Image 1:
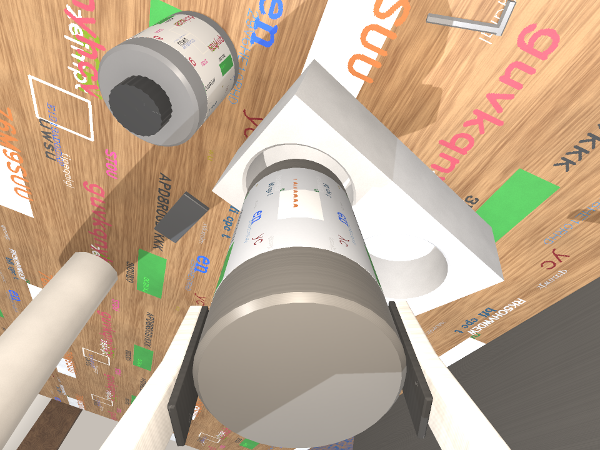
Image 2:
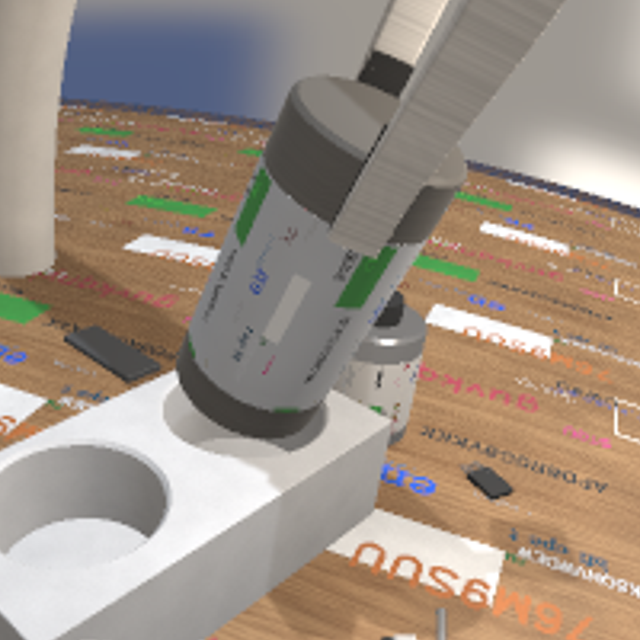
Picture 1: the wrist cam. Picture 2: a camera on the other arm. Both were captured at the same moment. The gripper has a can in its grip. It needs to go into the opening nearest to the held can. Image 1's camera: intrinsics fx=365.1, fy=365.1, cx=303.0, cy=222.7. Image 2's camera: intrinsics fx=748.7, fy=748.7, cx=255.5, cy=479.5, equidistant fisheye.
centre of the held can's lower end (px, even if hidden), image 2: (246, 382)
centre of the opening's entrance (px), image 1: (297, 194)

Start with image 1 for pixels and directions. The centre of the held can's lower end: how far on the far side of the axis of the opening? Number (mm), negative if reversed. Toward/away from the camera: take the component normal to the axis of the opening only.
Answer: -1.2

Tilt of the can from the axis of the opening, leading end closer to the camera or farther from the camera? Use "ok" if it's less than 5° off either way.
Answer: farther
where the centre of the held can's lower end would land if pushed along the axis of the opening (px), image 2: (244, 409)
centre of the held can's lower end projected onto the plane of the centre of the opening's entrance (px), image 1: (301, 194)
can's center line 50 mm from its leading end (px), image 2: (290, 299)
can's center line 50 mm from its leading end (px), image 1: (297, 247)
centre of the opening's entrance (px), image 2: (243, 406)

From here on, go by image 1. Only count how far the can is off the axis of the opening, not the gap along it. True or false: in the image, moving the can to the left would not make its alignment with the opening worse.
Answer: True
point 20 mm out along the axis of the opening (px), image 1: (290, 214)
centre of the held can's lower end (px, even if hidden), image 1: (296, 208)
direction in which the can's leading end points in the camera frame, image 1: [-0.03, -0.43, 0.90]
